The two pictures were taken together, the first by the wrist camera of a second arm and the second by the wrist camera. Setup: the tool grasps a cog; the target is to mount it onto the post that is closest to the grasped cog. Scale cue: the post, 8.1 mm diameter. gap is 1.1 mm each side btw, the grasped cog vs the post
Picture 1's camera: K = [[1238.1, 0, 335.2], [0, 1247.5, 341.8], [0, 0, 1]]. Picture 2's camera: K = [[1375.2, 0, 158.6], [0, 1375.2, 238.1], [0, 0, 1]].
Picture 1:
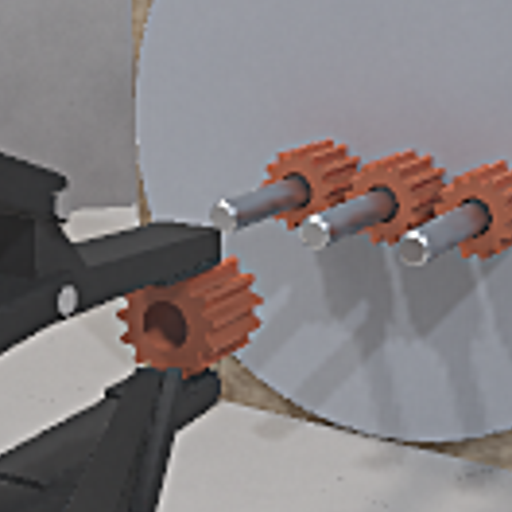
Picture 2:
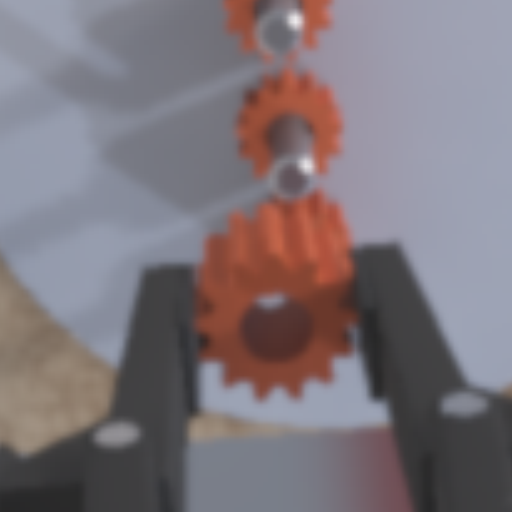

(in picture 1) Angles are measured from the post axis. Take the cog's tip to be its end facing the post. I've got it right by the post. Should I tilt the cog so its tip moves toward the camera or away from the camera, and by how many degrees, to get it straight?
Tip toward the camera, 5°

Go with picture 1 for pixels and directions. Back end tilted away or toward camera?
toward

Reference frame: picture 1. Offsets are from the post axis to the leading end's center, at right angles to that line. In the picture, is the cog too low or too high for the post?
It's too low in the picture.

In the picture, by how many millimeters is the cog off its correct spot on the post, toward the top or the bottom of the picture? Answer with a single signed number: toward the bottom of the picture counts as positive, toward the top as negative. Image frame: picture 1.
+4.9 mm
